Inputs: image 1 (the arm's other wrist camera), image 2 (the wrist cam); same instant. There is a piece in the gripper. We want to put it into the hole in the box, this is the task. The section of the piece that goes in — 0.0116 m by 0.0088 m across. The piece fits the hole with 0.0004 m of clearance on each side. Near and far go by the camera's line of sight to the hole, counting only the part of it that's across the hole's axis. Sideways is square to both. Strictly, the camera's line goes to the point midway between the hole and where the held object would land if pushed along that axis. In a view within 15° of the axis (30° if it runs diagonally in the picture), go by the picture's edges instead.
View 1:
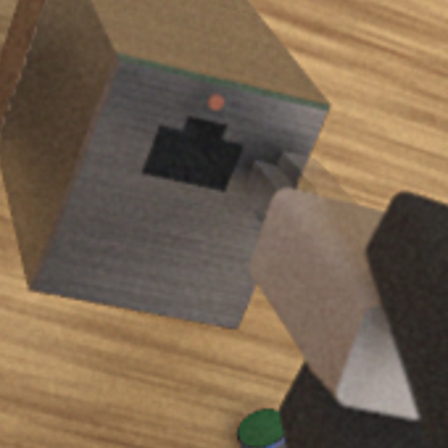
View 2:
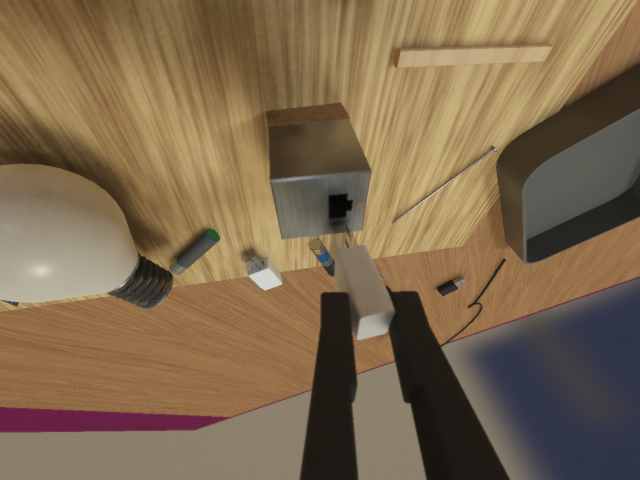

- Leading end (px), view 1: [285, 192]
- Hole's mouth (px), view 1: [192, 159]
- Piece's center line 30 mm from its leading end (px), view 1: [377, 307]
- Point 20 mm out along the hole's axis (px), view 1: [237, 244]
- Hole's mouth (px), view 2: [337, 206]
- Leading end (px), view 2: [338, 234]
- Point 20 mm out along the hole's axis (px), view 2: [347, 245]
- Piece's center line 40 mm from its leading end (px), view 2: [372, 320]
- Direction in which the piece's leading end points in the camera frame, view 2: [-0.23, -0.72, 0.66]
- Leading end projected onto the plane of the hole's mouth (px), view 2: [336, 228]
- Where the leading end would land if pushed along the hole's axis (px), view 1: [277, 178]
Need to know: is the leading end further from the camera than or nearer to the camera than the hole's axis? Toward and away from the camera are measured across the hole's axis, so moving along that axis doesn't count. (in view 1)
Further
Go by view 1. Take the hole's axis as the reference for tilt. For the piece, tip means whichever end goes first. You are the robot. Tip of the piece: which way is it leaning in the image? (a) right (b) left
b
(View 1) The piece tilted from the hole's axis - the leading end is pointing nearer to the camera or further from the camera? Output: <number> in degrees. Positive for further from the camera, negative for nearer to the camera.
6
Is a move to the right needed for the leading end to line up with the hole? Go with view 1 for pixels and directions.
No
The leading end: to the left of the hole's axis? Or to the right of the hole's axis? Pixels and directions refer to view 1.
Right
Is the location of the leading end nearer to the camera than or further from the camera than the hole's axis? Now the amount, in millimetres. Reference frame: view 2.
Further, 12.4 mm
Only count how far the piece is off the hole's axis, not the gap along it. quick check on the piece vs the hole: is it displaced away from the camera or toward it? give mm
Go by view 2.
away from the camera, 12.4 mm
